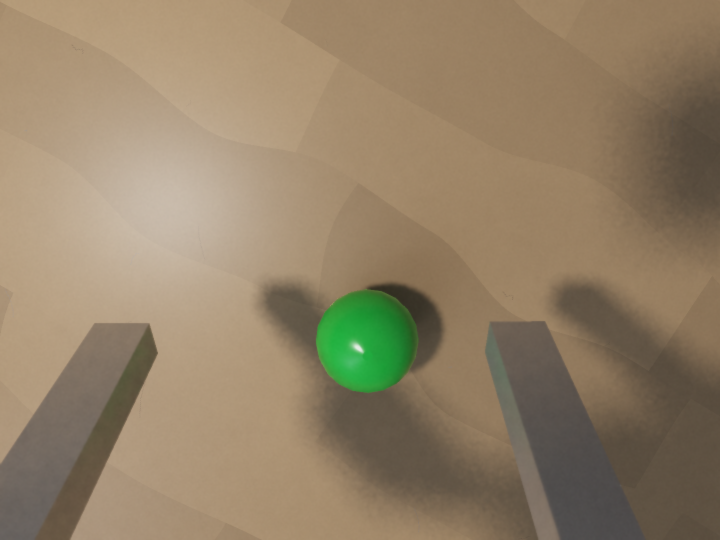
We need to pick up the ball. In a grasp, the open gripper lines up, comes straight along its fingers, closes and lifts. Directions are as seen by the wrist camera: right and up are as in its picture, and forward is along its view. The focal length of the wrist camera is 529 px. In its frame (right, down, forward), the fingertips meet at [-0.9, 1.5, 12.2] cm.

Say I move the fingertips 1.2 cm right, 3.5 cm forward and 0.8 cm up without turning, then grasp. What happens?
It slips out as the fingers close.
